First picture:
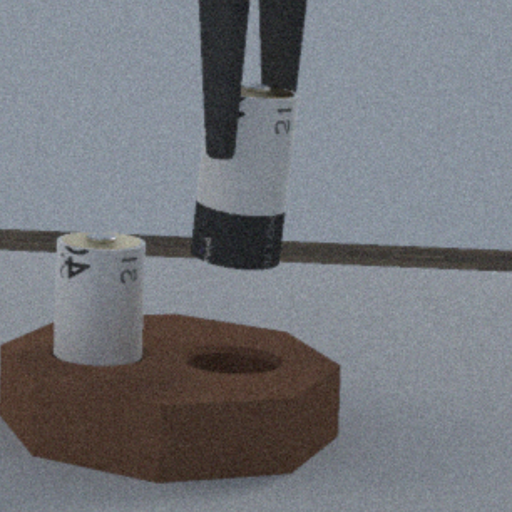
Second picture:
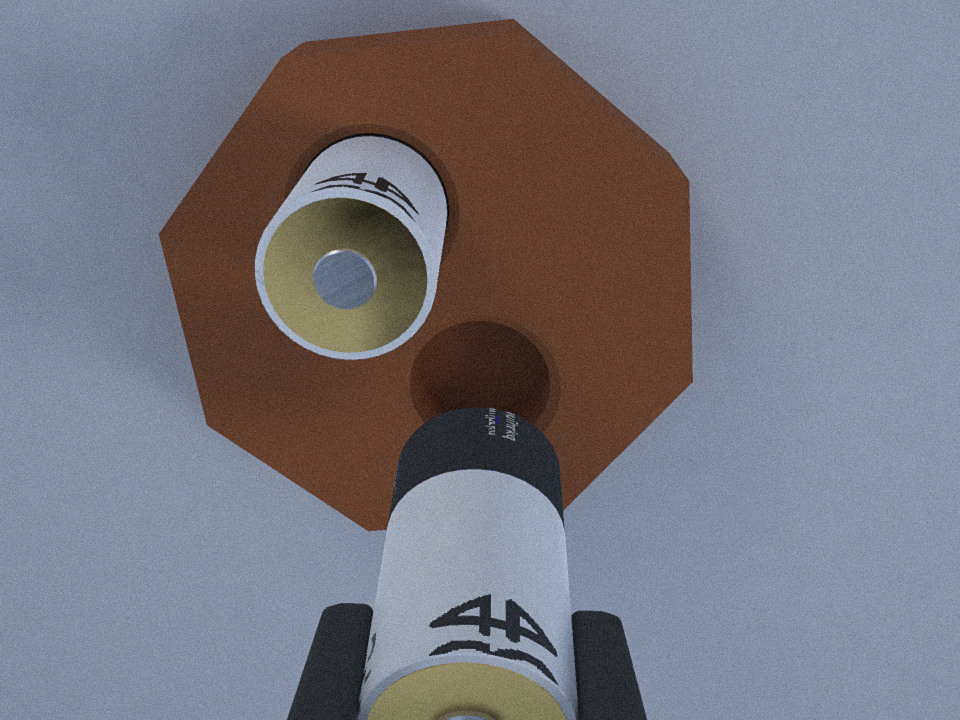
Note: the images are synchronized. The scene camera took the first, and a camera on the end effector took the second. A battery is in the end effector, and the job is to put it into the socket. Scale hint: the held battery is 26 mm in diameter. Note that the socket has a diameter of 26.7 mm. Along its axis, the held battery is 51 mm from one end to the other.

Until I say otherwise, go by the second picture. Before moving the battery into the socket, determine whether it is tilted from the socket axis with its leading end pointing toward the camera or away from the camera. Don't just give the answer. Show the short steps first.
If it were straight, the battery would be seen about 31° from end-on
It's seen about 37° from end-on
Its rear end leans 37 - 31 = 6° away from the camera, so its leading end points toward the camera
Final answer: toward

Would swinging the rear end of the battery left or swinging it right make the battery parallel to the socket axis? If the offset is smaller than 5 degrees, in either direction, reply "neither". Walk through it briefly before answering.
Leading end at (478, 474)
30 mm back along its center line: (472, 610)
If it were straight, that would be at (475, 593)
The difference has a component of 2.2 px left
At about 7.54 px/mm, that's 2.2 / 7.54 = 0.3 mm
Its rear end leans asin(0.3 / 30) = 1° that way, so its leading end points right
Final answer: neither

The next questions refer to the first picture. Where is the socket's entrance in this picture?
(230, 359)

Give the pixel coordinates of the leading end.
(234, 257)

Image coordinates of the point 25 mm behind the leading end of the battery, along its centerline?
(244, 174)

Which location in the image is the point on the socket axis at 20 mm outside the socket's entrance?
(233, 291)

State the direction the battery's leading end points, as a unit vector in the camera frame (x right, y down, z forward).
[-0.10, 0.99, 0.11]

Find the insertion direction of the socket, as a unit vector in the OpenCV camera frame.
[-0.03, 1.00, 0.04]

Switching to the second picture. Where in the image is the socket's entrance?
(479, 390)

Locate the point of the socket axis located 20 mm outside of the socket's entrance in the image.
(478, 443)

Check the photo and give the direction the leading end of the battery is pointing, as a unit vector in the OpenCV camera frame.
[0.03, -0.50, 0.86]

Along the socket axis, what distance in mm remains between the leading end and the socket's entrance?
29.9 mm

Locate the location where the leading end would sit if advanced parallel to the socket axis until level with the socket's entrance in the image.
(481, 390)

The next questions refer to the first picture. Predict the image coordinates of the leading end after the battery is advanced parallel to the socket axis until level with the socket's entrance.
(231, 359)
